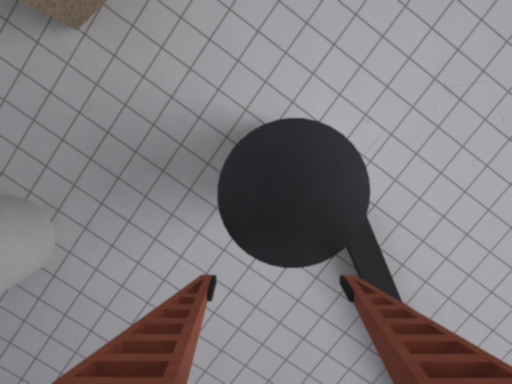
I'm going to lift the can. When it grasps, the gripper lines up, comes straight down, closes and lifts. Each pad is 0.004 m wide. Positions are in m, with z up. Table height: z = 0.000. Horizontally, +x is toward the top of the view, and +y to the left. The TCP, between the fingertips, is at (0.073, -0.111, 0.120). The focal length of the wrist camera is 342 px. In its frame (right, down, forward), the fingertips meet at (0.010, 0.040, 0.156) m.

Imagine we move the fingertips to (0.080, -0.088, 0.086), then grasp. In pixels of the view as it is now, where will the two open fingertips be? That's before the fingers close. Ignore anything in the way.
(182, 240) and (283, 240)

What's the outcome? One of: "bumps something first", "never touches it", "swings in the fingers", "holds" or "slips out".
bumps something first

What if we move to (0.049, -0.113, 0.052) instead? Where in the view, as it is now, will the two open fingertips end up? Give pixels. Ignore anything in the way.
(231, 268) and (316, 268)

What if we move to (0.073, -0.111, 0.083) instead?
(224, 250) and (323, 250)

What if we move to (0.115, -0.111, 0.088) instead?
(221, 179) and (328, 179)

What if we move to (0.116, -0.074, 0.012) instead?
(181, 162) and (257, 162)
